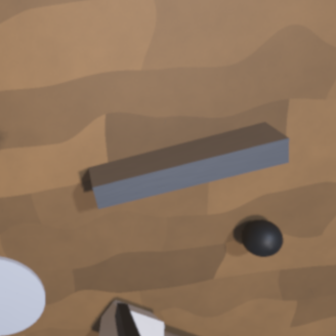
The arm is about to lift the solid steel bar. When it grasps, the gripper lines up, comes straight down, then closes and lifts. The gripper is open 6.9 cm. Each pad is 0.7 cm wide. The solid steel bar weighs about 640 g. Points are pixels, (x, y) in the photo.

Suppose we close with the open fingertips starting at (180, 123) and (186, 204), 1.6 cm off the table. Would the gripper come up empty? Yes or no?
No
